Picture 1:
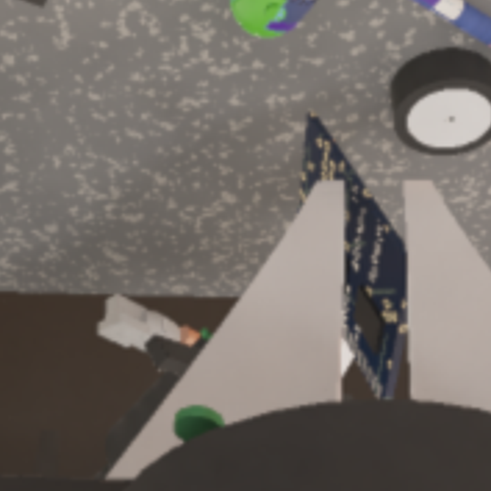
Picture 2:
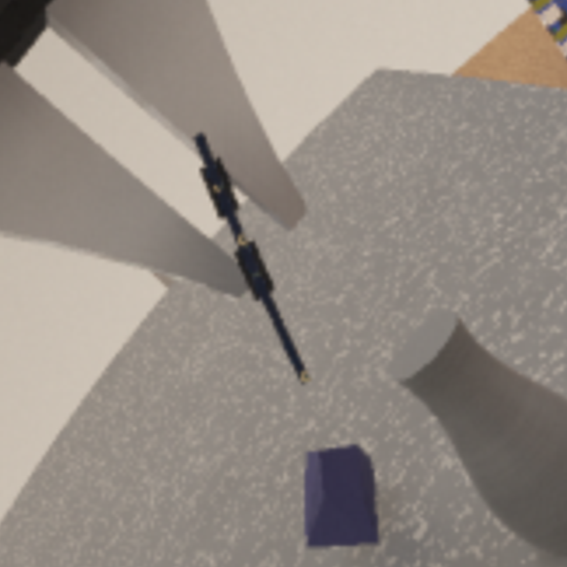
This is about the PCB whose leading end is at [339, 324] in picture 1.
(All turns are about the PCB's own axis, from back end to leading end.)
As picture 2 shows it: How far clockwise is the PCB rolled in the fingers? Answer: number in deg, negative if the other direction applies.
+24
